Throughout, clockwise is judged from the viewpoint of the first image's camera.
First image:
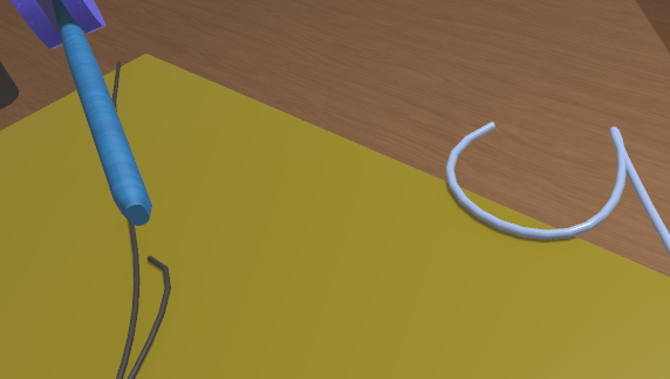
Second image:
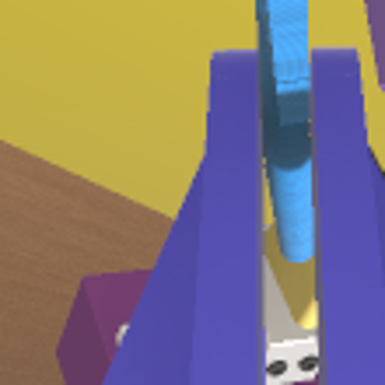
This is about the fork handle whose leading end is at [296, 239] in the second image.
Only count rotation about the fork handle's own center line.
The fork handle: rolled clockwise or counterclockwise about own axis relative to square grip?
clockwise

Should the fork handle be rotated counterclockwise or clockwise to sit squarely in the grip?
counterclockwise
